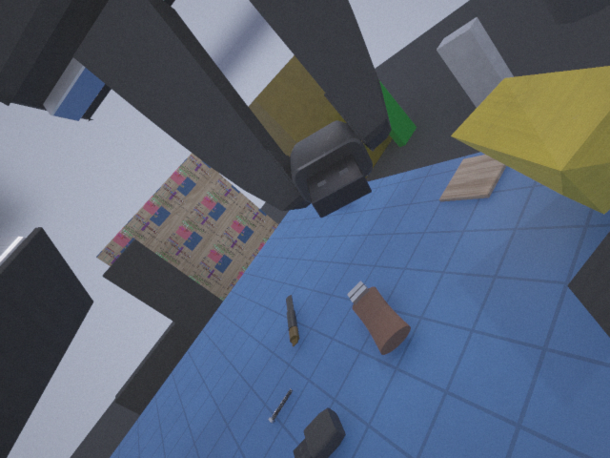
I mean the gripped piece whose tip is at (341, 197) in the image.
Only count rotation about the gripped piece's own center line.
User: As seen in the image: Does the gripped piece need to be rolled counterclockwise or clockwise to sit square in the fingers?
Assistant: counterclockwise
